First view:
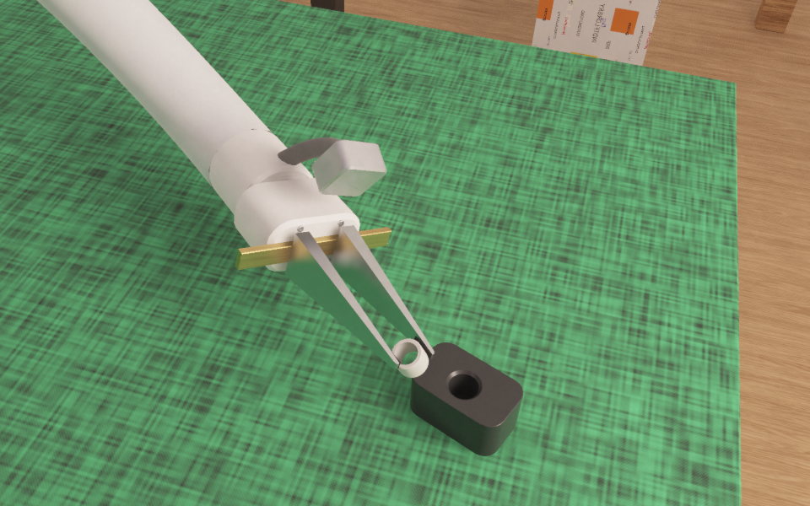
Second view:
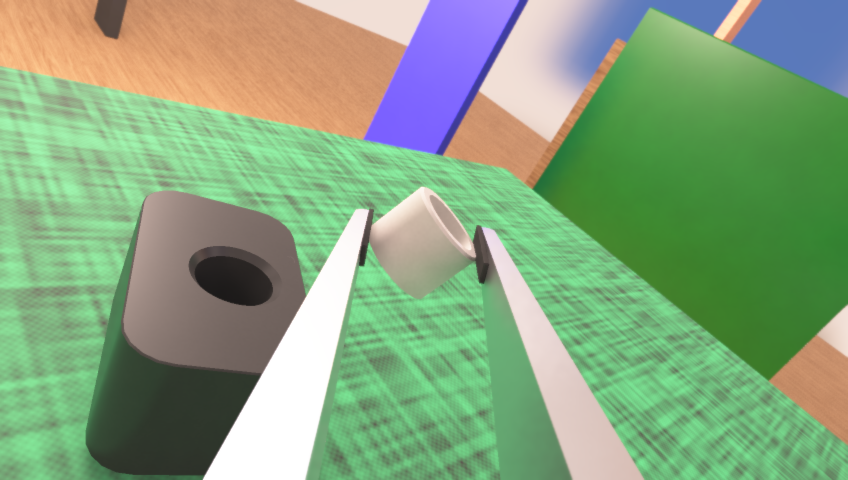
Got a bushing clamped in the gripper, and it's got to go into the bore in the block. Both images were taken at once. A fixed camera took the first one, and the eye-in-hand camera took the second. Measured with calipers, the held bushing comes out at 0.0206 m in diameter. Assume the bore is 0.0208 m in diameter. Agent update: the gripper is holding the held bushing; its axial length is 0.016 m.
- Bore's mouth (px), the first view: [463, 384]
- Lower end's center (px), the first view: [413, 362]
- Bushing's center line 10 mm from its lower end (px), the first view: [408, 356]
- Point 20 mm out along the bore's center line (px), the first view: [466, 366]
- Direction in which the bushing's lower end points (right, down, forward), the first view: [0.28, 0.48, 0.83]
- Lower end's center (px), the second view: [397, 261]
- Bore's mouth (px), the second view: [237, 274]
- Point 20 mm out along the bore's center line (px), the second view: [263, 213]
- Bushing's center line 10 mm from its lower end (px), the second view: [430, 236]
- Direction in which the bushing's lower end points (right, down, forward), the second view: [-0.78, 0.58, 0.25]
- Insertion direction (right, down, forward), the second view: [-0.46, 0.79, 0.40]
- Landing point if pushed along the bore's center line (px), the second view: [344, 355]
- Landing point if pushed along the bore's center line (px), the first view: [411, 390]
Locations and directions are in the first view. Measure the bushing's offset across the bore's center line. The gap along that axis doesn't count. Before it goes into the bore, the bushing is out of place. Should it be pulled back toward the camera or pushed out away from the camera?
Pushed out
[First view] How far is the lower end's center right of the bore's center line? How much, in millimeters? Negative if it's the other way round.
-34.9
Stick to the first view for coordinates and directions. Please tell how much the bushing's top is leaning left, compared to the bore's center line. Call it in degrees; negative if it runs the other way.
17
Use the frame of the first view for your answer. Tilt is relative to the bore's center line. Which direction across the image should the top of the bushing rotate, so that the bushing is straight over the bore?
Right
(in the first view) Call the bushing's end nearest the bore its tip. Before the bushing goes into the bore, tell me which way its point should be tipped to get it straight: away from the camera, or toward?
Toward
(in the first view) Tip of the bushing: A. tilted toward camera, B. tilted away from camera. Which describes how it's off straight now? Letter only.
B
